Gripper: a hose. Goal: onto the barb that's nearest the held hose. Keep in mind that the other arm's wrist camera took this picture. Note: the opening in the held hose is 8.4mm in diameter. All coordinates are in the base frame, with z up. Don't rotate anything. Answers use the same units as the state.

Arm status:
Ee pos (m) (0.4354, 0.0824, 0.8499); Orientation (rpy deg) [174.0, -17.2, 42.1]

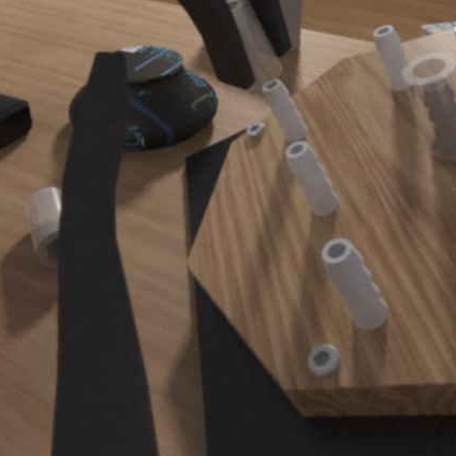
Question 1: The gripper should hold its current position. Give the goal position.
(0.4354, 0.0824, 0.8499)
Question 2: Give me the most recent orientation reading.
[174.0, -17.2, 42.1]
